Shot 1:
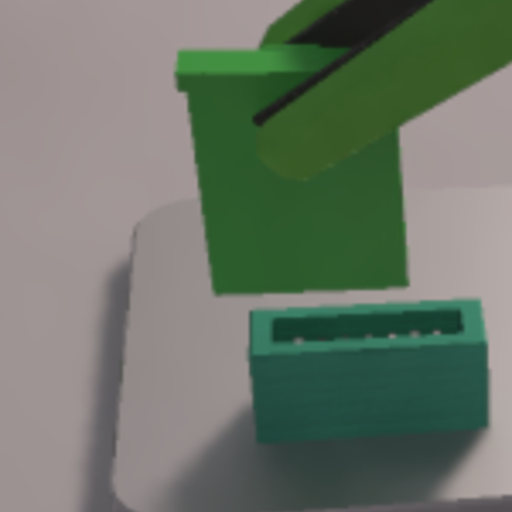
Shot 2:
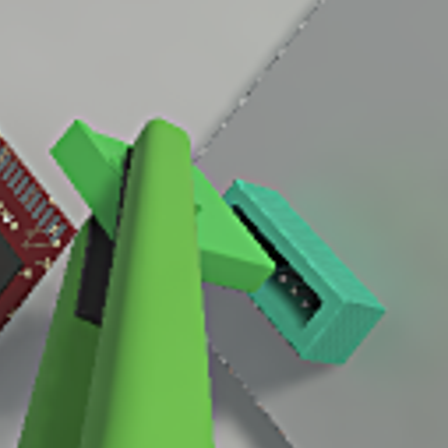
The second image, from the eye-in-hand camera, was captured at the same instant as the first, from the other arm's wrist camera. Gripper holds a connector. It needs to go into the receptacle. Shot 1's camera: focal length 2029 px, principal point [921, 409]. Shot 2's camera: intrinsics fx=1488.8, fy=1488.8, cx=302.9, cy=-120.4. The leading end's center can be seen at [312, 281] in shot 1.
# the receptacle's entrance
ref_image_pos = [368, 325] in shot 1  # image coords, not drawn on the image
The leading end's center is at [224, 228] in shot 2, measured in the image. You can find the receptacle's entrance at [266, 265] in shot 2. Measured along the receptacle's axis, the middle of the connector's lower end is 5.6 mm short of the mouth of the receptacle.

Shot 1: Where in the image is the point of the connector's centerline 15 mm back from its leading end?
[300, 160]

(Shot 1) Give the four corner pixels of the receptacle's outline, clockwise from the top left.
[270, 318], [460, 308], [464, 333], [270, 344]

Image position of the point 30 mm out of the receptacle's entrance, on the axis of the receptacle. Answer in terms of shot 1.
[351, 81]

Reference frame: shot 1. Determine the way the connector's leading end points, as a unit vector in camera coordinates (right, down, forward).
[-0.09, 0.82, 0.57]

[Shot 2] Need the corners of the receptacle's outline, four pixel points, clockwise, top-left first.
[234, 201], [324, 302], [300, 332], [212, 230]

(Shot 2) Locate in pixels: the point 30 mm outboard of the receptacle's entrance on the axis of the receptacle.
[138, 232]

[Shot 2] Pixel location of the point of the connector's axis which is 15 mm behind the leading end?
[160, 209]

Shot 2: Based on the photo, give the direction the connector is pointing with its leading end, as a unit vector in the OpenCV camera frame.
[0.51, 0.34, 0.79]

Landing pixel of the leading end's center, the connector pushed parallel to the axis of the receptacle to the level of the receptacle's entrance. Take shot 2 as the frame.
[246, 234]

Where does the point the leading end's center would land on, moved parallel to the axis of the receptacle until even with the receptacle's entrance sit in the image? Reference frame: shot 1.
[316, 325]

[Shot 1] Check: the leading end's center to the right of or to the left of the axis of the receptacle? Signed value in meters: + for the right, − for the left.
-0.0055

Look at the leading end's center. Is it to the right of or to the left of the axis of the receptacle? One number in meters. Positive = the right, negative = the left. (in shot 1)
-0.0055

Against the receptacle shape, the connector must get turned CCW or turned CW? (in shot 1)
CCW

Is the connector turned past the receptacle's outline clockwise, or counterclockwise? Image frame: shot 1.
clockwise

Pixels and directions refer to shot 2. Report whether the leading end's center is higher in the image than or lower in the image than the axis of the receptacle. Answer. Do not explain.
higher

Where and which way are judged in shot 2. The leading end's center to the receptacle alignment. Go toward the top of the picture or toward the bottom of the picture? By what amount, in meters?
0.0033 m down
